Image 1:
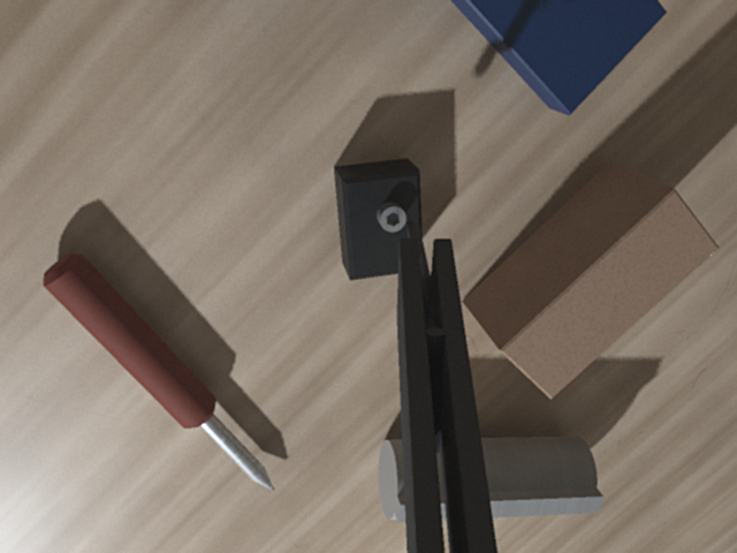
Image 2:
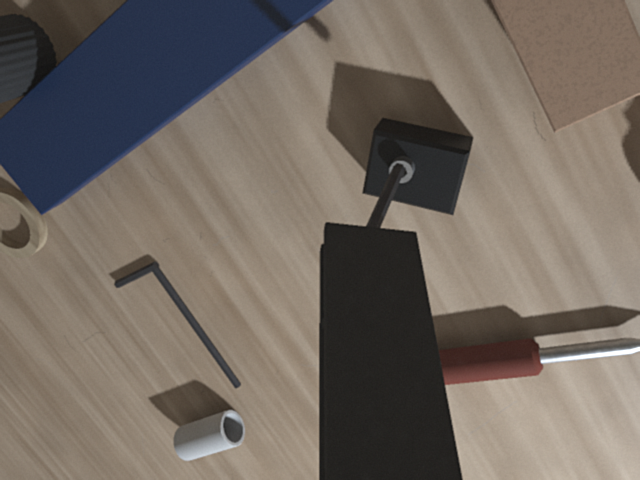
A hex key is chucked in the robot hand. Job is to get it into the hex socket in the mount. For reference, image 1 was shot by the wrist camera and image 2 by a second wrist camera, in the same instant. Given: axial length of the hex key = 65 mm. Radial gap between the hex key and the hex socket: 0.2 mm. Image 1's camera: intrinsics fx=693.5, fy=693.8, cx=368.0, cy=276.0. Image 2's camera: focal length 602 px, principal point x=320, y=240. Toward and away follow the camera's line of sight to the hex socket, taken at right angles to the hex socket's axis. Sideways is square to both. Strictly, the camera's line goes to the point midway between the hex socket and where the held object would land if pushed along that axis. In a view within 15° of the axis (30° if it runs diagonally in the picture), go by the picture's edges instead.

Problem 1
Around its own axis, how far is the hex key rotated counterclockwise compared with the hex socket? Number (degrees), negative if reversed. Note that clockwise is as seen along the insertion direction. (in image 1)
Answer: -4.0
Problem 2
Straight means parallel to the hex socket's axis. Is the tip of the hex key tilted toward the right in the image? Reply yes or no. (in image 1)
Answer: yes
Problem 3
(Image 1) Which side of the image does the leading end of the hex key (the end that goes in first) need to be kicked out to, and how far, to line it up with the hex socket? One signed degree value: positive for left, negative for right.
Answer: 11.0°
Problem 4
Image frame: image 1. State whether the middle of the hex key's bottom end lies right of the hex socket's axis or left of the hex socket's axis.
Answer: right
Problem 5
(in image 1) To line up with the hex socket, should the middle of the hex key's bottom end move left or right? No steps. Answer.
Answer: left
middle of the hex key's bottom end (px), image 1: x=412, y=224
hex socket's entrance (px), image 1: x=393, y=219
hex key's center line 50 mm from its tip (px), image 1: x=428, y=308
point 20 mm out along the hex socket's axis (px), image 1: x=412, y=245
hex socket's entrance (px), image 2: x=400, y=171
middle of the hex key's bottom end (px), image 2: x=399, y=167
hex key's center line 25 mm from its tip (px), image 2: x=377, y=217
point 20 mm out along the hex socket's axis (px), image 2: x=388, y=197
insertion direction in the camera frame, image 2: [0.28, -0.44, 0.85]
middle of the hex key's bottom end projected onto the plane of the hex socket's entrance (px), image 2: x=402, y=160
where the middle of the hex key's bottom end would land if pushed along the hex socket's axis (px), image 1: x=406, y=217
